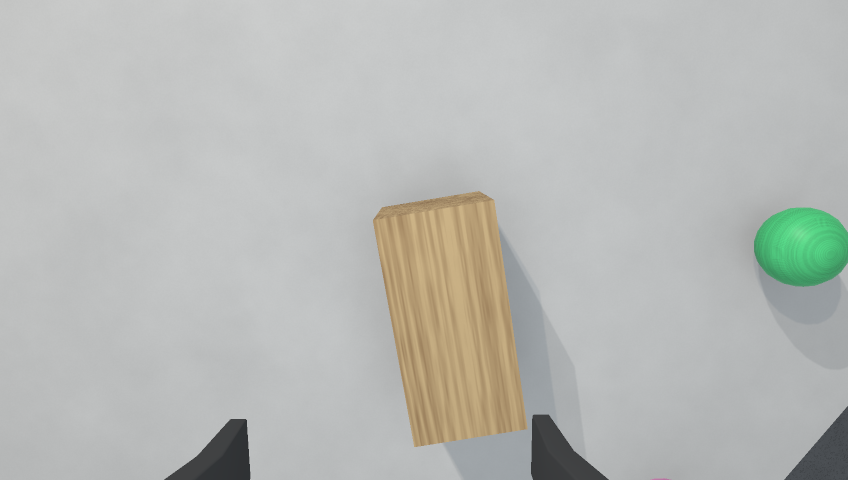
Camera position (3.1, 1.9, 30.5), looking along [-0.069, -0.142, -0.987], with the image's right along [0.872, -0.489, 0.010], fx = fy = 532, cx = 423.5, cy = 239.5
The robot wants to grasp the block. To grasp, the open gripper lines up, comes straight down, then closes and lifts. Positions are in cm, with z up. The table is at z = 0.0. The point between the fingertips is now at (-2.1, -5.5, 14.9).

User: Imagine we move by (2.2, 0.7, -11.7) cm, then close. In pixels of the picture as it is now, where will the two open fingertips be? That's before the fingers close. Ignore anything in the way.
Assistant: (347, 298) and (516, 296)

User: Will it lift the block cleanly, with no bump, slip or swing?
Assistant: Yes.

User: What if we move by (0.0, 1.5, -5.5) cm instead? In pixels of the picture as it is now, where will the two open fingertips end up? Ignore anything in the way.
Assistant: (271, 347) and (487, 344)
